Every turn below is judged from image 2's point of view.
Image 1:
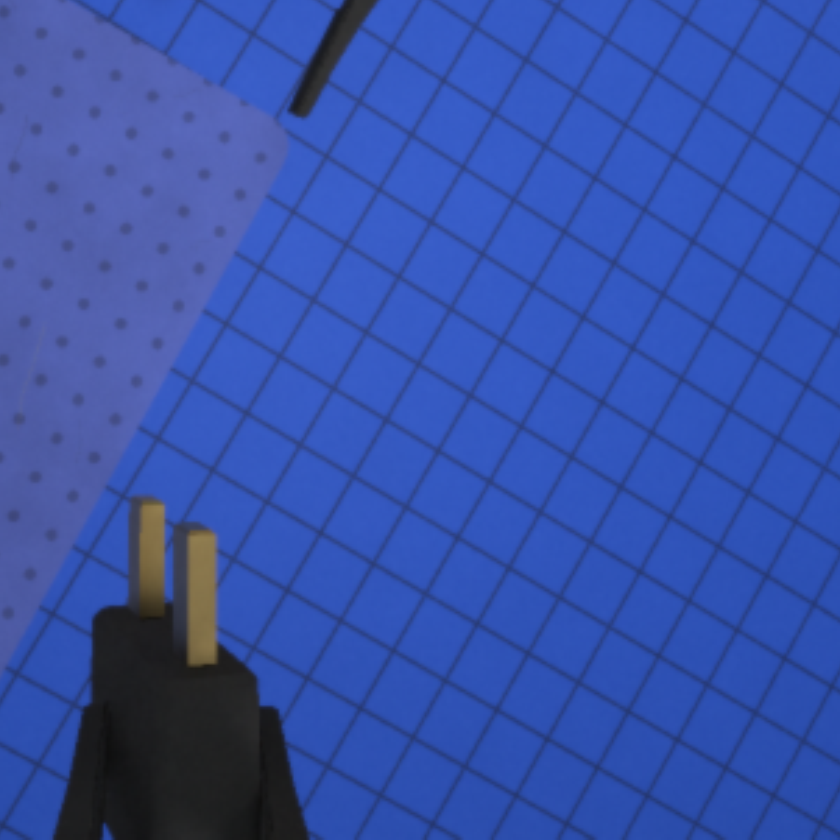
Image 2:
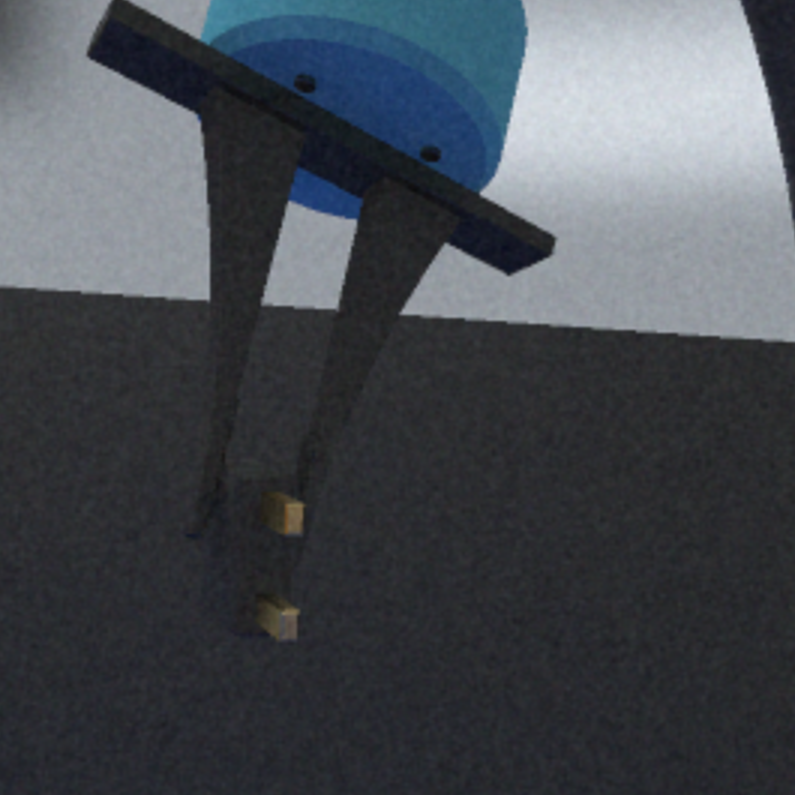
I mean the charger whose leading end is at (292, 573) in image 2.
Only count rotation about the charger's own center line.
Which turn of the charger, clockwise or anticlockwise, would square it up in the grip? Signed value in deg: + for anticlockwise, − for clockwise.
-19
